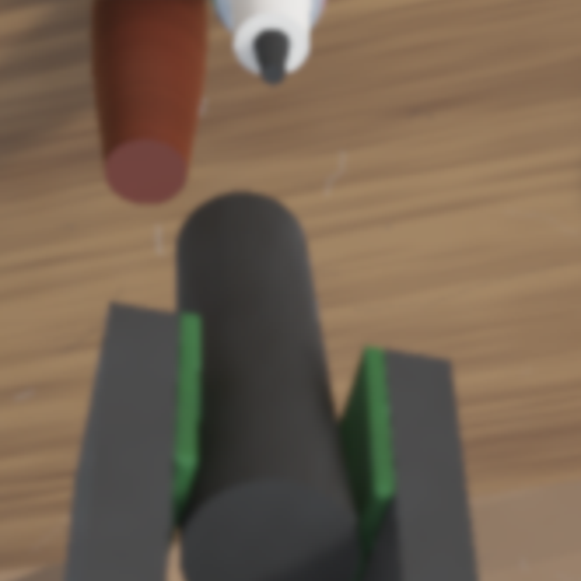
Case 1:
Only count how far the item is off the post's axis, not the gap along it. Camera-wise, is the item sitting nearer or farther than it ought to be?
nearer

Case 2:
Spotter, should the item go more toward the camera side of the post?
No

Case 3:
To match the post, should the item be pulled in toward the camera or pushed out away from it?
Pushed out

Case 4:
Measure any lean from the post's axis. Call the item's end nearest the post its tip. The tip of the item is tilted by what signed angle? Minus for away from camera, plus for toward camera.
-18°

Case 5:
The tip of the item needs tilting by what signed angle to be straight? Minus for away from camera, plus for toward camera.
+18°

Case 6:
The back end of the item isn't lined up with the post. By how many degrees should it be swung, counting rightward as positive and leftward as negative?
-2°

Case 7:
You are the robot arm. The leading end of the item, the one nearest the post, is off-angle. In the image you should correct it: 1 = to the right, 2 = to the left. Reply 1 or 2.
1

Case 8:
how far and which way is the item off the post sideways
4.0 mm left

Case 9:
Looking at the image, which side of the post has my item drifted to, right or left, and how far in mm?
Left, 4.0 mm

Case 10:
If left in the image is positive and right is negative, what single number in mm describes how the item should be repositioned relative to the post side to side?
-4.0 mm
